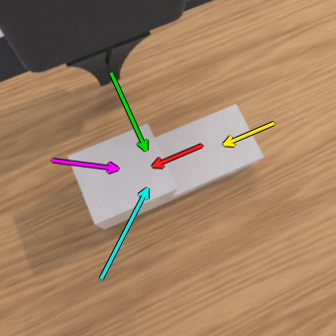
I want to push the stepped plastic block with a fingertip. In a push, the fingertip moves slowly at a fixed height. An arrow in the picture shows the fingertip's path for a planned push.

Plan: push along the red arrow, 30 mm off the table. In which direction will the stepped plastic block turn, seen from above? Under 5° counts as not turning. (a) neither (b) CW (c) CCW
a
